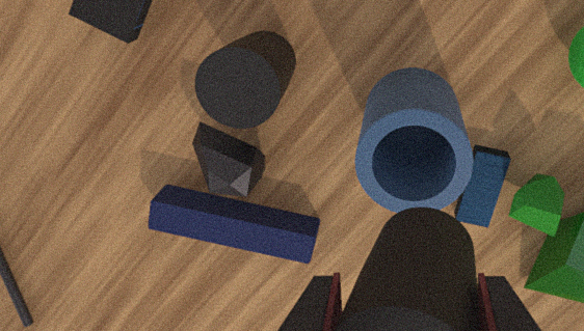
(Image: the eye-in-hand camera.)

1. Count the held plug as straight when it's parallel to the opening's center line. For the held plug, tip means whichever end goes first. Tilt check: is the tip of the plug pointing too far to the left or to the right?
right
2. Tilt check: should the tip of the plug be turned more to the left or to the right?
left
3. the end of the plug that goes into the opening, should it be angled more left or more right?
left
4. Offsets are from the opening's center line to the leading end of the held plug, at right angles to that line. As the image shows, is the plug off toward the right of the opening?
Yes
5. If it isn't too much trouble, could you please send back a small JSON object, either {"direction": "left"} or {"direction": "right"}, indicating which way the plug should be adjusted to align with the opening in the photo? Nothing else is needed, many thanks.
{"direction": "left"}
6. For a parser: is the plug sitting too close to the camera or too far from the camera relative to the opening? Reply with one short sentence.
It is too far from the camera.
